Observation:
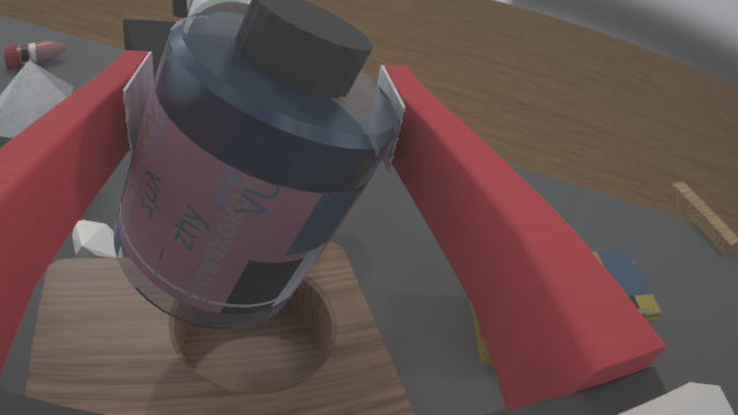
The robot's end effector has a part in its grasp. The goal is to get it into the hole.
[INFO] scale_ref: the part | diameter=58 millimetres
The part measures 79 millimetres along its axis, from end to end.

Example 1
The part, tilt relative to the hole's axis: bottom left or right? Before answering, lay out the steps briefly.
Bottom at (205, 252)
50 mm back along its center line: (265, 122)
If it were straight, that would be at (199, 110)
The difference has a component of 67.0 px right
At about 4.09 px/mm, that's 67.0 / 4.09 = 16.4 mm
Its top leans asin(16.4 / 50) = 19° that way, so its bottom points left
Answer: Left
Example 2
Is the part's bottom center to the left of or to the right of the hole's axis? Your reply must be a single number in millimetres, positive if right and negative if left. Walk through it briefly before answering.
Bottom at (205, 252), hole at (253, 319)
Gap along the axis ≈ 40.5 mm
Pushed straight in, it lands at (211, 323)
Its miss has a component of 41.9 px left
Scale that way ≈ 2.67 px/mm
Offset = 41.9 / 2.67 = 15.7 mm
Answer: -15.7
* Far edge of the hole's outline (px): (249, 261)
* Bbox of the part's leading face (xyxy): [119, 192, 285, 326]
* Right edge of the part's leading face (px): (285, 269)
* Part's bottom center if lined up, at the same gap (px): (256, 248)
